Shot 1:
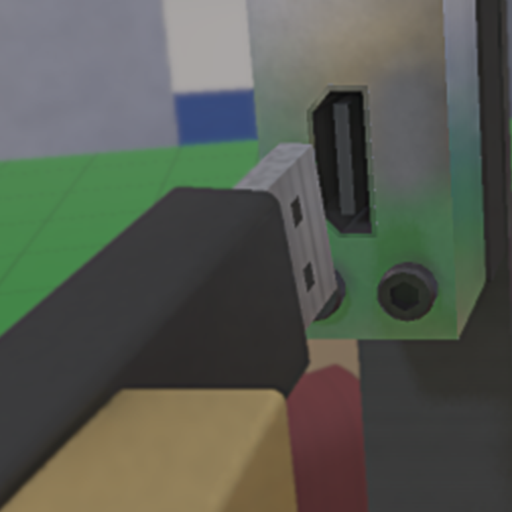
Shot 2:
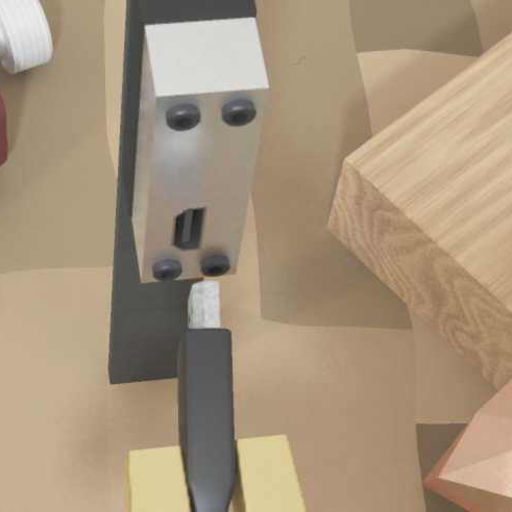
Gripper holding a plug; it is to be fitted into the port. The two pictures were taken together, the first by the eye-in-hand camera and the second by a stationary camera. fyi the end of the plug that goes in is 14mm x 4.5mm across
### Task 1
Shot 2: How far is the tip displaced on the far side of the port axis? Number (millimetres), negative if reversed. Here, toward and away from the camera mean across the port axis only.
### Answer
0.8

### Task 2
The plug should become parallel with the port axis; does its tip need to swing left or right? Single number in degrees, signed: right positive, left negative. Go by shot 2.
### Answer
-8

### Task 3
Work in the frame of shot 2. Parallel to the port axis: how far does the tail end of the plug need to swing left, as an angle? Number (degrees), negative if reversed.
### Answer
-8

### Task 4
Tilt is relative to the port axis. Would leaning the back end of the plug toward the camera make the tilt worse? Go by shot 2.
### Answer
No

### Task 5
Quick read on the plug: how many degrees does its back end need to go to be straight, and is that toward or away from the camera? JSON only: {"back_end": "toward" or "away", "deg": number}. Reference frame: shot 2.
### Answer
{"back_end": "toward", "deg": 10}

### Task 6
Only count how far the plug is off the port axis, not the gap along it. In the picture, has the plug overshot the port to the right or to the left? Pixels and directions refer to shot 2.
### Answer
It has overshot to the right.

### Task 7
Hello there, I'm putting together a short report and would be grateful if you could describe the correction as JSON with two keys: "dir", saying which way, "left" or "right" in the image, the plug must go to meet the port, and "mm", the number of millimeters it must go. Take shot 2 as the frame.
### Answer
{"dir": "left", "mm": 0.7}

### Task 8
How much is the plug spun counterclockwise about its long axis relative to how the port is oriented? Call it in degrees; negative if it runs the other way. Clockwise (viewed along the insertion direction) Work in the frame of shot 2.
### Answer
0
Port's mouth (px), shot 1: (341, 162)
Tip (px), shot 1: (300, 215)
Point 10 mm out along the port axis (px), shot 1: (302, 196)
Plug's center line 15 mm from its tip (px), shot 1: (201, 327)
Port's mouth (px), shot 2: (188, 229)
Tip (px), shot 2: (202, 292)
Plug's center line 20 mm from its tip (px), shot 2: (205, 400)
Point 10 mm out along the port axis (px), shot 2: (195, 277)
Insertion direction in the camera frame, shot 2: [-0.14, -0.85, 0.50]
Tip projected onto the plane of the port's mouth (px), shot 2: (192, 231)
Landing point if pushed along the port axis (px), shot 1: (350, 169)

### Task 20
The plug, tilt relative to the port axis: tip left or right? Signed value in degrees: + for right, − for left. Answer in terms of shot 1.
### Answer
6
